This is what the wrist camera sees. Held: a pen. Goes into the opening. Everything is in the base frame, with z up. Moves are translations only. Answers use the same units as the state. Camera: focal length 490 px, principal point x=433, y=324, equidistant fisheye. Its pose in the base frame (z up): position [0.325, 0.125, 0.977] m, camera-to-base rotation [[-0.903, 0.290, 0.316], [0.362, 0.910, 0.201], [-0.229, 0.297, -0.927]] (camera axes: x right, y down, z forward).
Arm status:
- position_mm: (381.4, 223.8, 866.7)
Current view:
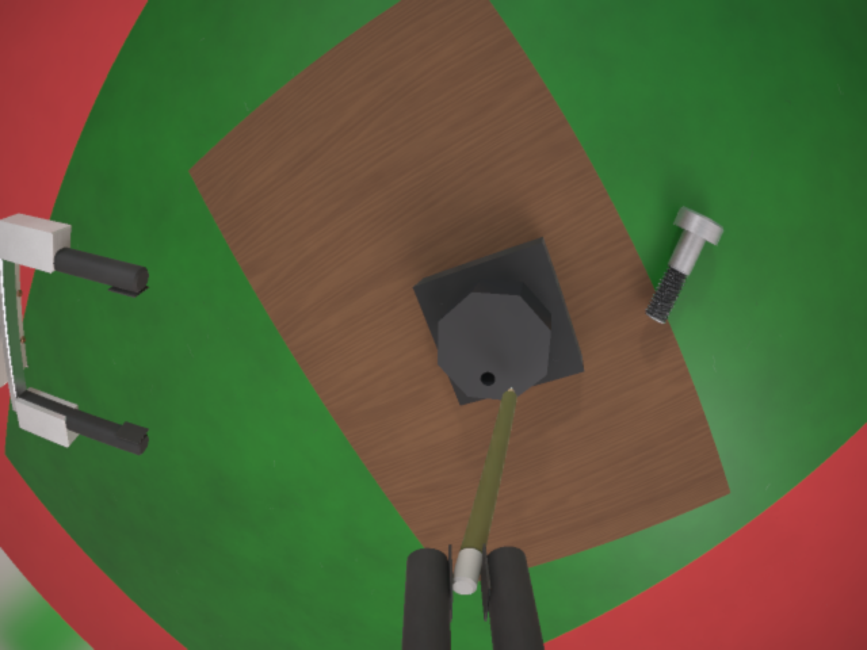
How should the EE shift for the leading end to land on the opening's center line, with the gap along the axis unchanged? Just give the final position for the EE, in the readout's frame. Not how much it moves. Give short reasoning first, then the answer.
Now at (381.4, 223.8, 866.7)
Move by (12.5, -6.6, 0.0)
x: 381.4 + 12.5 = 393.9
y: 223.8 - 6.6 = 217.2
z: 866.7 + 0.0 = 866.7
Answer: (393.9, 217.2, 866.7)
